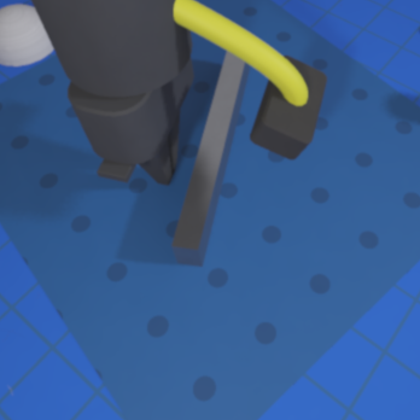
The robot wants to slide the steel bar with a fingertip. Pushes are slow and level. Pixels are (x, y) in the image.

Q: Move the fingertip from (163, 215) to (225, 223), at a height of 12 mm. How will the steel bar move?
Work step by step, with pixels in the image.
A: In the image, it goes mostly right.
The center of mass is at (217, 143).
The push's line passes below the center of mass.
Pushing right, below the center of mass, turns it counterclockwise.
Answer: It slides, and turns counterclockwise by about 20° (seen from above).
